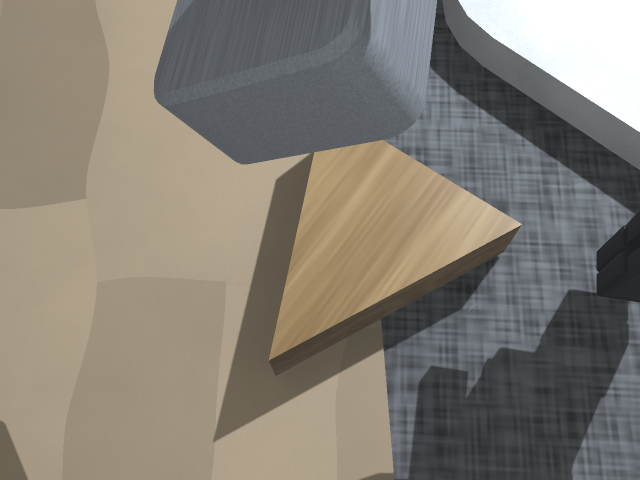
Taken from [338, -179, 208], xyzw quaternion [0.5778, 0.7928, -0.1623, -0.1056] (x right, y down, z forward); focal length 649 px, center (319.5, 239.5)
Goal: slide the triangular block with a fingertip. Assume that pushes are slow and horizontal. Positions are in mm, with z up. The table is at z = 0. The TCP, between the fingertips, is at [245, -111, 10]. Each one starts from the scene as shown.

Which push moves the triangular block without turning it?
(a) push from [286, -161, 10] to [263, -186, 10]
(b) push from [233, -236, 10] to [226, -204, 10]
(a)

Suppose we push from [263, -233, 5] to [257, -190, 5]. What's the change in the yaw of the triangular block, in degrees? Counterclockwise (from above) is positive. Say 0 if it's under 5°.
0

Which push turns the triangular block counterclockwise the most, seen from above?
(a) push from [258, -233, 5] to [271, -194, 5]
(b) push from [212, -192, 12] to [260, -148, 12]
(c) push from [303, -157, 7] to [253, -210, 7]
(a)
